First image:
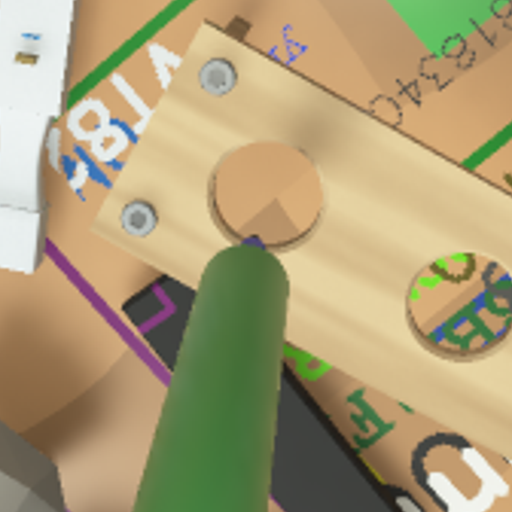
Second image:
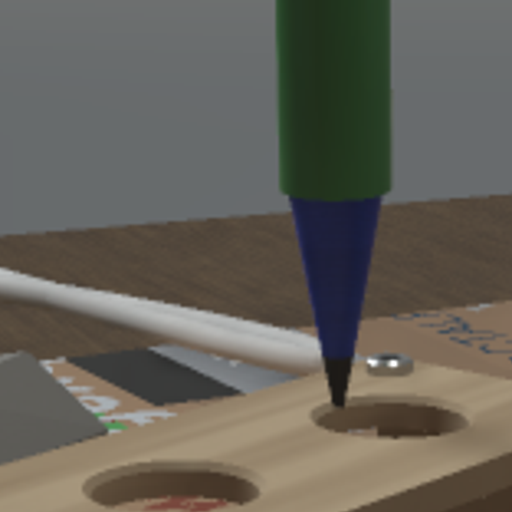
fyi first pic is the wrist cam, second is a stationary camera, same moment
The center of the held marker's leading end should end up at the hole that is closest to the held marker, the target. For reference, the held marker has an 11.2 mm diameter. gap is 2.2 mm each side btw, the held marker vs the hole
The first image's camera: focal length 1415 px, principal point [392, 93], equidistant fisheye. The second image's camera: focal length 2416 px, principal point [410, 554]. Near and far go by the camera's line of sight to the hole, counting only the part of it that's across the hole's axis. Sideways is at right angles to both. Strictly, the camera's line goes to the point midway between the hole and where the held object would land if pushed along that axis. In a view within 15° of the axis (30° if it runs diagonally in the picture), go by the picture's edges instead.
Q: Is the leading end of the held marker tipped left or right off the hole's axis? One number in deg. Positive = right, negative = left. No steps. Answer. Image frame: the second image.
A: 1

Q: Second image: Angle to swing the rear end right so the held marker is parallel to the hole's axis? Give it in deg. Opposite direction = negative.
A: 1

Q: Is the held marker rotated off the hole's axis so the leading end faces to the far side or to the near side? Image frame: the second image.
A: Far side

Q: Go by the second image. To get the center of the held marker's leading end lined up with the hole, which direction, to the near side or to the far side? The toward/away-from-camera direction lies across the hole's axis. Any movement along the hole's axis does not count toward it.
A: Near side

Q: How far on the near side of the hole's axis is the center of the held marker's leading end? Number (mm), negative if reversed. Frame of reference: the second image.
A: -3
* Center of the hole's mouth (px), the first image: [266, 196]
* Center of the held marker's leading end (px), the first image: [254, 237]
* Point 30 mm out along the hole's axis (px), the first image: [245, 257]
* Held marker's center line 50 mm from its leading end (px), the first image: [229, 366]
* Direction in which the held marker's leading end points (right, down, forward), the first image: [-0.04, -0.18, 0.98]
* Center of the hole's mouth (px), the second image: [393, 415]
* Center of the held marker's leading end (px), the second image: [338, 407]
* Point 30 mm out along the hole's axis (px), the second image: [395, 117]
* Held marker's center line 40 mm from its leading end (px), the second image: [333, 9]
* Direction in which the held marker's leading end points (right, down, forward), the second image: [0.00, 0.94, 0.35]
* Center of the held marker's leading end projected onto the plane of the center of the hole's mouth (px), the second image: [338, 408]
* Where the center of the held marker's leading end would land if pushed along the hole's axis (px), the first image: [254, 237]
